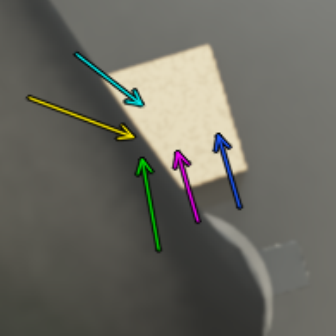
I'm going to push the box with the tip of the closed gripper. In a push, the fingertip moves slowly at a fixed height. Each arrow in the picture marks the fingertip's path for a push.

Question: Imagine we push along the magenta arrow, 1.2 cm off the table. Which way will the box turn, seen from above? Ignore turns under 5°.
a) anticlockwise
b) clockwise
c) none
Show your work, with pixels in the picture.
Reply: The push goes from (198, 221) to (177, 152).
In the picture, it goes mostly up.
The center of mass is at (168, 125).
The push's line passes through the center of mass.
Pushing up, through the center of mass, slides it with almost no turn.
Answer: c
